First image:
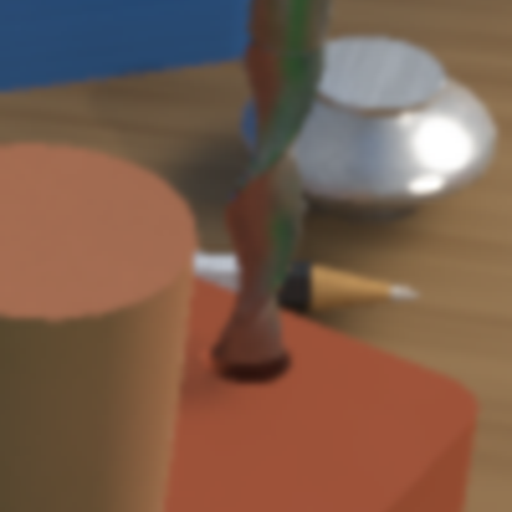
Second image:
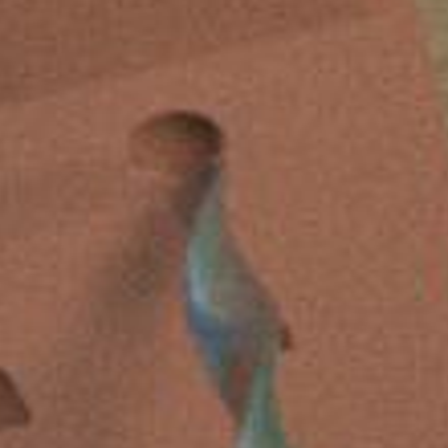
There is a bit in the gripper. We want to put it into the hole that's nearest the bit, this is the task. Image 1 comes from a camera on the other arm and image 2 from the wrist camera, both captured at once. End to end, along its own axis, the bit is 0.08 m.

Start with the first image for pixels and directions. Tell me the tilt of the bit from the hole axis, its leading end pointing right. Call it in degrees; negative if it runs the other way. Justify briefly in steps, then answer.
Leading end at (246,352)
30 mm back along its center line: (273,142)
If it were straight, that would be at (265,125)
The difference has a component of 9.2 px right
At about 9.47 px/mm, that's 9.2 / 9.47 = 1.0 mm
Its tail end leans asin(1.0 / 30) = 2° that way, so its leading end points left
Answer: -2
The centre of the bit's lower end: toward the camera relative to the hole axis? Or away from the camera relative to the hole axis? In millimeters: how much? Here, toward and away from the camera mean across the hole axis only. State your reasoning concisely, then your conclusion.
The first image: leading end at (246,352), hole at (247,358)
The second image: leading end at (200,188), hole at (175,147)
Let g be the gap along the axis, d the offset away from the first image's camera, and s the offset to the right in the first image
s ≈ -0.2 mm
In the first image it looks 0.7 mm out along the axis: 0.81 g + 0.59 d = 0.7
In the second image it looks 4.3 mm out along the axis: 0.71 g - 0.56 d - 0.43 s = 4.3
Solving: g = 3.3 mm, d = -3.3 mm
Answer: Toward, 3.3 mm
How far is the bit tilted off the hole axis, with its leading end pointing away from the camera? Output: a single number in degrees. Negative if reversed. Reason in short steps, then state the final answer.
If it were straight, the bit would be seen about 54° from end-on
It's seen about 48° from end-on
Its tail end leans 54 - 48 = 6° toward the camera, so its leading end points away from the camera
Answer: +6
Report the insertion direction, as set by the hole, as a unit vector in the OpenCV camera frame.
[0.01, 0.83, 0.56]
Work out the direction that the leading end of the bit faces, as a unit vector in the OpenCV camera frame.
[-0.01, 0.76, 0.65]
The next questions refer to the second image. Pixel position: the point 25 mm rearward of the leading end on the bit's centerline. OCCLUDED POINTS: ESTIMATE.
(256,406)
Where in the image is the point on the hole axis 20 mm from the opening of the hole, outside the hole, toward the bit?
(195,306)
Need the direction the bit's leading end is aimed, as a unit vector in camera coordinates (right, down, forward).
[-0.12, -0.68, 0.72]
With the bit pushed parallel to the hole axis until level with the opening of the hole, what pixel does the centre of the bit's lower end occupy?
(196,164)
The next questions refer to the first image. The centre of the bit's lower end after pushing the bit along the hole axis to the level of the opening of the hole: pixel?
(244,375)
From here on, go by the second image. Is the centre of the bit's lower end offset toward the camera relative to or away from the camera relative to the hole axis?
Away
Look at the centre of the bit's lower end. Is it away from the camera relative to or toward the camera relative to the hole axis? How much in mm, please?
Away, 2.8 mm
